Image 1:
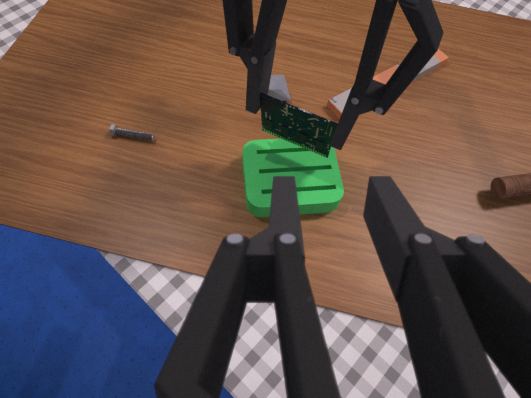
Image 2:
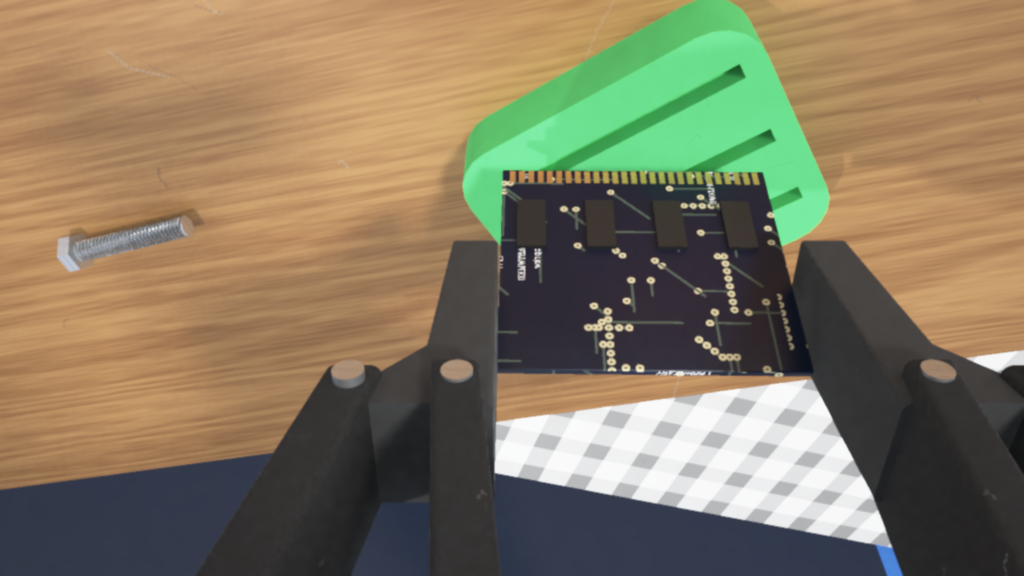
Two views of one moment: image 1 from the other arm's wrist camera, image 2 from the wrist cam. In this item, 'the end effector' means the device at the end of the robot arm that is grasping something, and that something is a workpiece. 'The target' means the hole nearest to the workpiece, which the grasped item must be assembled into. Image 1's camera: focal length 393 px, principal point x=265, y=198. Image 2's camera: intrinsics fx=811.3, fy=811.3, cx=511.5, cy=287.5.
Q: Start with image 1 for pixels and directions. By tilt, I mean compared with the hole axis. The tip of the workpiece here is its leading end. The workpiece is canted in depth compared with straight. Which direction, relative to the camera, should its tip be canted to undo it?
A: Toward the camera

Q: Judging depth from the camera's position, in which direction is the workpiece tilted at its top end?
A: Toward the camera's position

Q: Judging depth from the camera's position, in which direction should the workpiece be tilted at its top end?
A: Away from the camera's position

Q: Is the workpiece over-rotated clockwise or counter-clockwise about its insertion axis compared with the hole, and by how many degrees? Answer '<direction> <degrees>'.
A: clockwise 32

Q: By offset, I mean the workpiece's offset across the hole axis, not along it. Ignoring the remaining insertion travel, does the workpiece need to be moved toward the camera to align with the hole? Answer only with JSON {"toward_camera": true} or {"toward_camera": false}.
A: {"toward_camera": false}

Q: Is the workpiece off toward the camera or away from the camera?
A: toward the camera

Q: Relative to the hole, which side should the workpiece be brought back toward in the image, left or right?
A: Left

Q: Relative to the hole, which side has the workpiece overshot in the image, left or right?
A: Right

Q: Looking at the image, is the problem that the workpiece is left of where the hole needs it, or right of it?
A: It's right of it.

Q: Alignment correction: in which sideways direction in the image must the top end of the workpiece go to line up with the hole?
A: Right

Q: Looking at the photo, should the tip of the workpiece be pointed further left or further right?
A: It should be pointed further left.

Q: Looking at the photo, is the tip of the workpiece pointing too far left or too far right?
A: It's pointing too far right.
